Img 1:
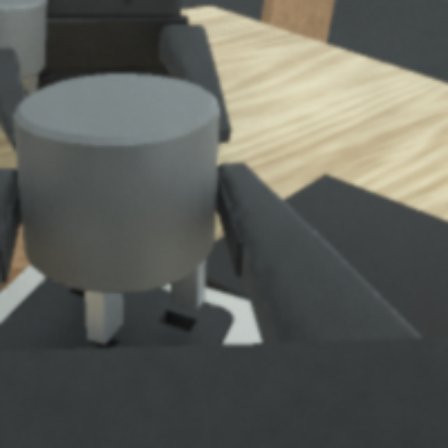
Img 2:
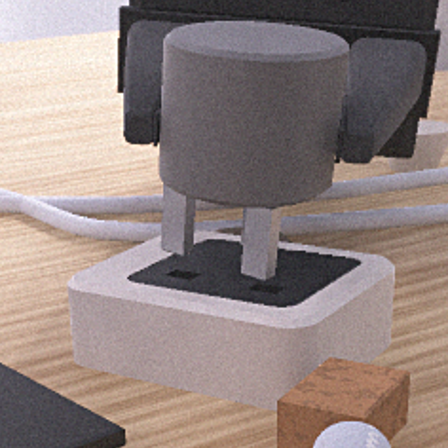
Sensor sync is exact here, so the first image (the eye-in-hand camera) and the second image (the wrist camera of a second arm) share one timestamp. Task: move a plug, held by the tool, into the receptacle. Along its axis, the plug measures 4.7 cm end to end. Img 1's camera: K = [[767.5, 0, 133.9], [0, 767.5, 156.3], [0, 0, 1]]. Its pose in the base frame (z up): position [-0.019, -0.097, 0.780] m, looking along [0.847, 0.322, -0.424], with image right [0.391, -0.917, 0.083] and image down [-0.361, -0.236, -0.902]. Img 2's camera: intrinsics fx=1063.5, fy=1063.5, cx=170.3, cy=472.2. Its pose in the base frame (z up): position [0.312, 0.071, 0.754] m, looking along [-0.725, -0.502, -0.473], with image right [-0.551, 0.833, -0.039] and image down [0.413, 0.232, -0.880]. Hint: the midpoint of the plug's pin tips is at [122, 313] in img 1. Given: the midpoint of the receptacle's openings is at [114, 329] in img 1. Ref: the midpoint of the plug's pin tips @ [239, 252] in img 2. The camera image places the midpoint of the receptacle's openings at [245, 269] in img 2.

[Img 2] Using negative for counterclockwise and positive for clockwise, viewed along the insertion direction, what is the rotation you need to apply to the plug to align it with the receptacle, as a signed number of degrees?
-3°

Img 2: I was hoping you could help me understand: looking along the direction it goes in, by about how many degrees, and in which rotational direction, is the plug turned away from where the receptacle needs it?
3° clockwise

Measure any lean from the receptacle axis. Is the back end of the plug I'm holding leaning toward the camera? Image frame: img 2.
Yes.

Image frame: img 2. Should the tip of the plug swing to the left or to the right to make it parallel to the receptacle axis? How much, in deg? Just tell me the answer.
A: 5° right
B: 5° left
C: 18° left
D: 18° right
A
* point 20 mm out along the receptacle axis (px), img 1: [121, 249]
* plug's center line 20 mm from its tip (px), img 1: [120, 229]
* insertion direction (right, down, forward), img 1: [-0.08, 0.90, 0.42]
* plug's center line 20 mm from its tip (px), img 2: [246, 166]
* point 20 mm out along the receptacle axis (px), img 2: [244, 182]
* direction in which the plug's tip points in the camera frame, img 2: [-0.05, 0.85, 0.53]
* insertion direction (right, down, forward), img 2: [0.04, 0.88, 0.47]
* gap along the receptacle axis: 4.1 mm
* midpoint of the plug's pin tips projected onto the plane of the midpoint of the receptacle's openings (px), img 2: [239, 269]
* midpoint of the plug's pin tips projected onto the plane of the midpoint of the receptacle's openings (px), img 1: [120, 329]

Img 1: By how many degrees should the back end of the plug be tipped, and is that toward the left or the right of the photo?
6°, toward the right.

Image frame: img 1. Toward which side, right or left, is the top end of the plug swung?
left

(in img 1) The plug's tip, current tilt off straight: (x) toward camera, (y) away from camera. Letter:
x

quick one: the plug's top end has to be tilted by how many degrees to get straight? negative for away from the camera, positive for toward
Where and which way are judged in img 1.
+3°
